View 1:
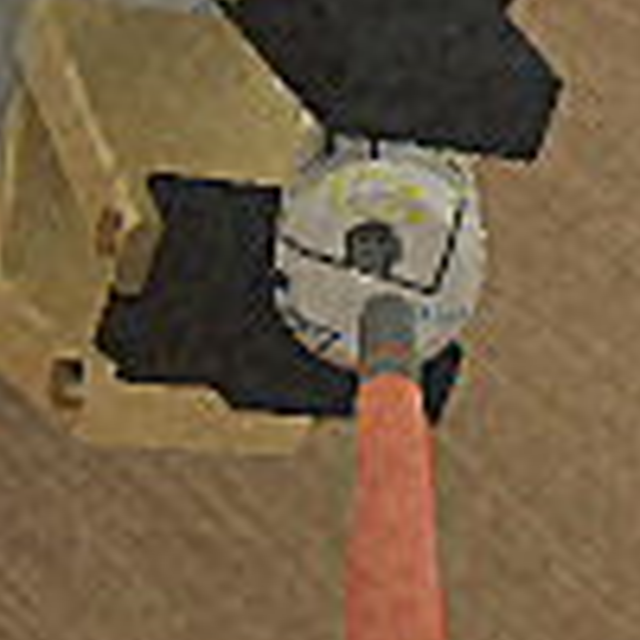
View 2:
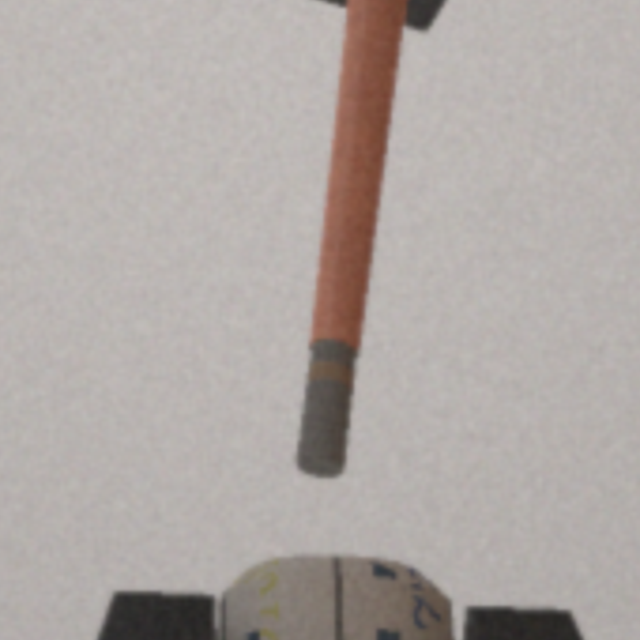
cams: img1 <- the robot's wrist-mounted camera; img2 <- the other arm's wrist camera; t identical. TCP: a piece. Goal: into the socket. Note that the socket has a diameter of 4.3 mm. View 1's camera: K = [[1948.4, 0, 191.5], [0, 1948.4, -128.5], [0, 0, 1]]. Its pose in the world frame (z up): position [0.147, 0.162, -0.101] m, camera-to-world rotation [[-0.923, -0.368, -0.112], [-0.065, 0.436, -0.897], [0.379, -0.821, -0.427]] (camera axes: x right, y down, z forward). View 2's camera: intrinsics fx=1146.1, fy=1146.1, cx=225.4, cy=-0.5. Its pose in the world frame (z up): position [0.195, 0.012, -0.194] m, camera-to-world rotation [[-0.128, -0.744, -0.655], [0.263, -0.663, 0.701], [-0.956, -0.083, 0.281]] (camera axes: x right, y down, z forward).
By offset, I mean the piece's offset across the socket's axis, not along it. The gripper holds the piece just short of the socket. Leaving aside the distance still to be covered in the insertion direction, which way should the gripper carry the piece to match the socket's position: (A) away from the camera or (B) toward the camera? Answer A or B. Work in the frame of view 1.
B
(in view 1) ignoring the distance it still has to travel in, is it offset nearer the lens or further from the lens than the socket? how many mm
further from the lens, 1.4 mm
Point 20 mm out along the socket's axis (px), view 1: (374, 374)
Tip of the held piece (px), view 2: (319, 468)
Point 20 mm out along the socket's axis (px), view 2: (305, 320)
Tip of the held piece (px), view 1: (388, 315)
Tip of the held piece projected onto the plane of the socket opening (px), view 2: (322, 580)
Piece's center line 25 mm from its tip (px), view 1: (391, 559)
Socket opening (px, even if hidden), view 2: (309, 574)
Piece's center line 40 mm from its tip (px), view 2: (367, 83)
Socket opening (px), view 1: (372, 250)
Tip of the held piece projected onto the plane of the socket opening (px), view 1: (386, 268)
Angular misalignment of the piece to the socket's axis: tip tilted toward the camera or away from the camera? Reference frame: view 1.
Toward
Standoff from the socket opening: 8.2 mm
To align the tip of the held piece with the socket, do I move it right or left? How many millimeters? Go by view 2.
Left, 0.9 mm
